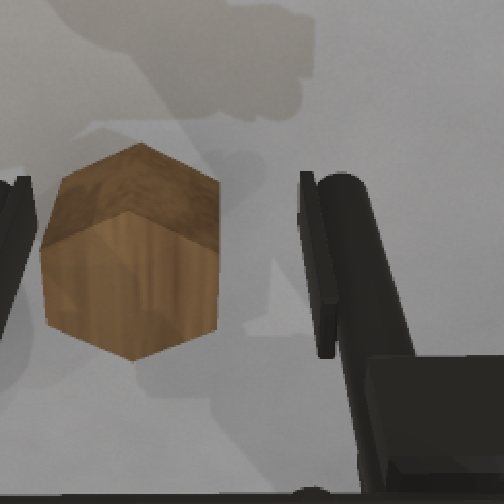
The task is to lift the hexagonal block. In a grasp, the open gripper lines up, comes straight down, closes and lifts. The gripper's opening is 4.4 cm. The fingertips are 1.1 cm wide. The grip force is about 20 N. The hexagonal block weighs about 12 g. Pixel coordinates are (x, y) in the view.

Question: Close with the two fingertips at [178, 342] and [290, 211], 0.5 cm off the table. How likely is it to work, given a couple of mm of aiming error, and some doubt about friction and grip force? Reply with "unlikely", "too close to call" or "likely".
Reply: unlikely
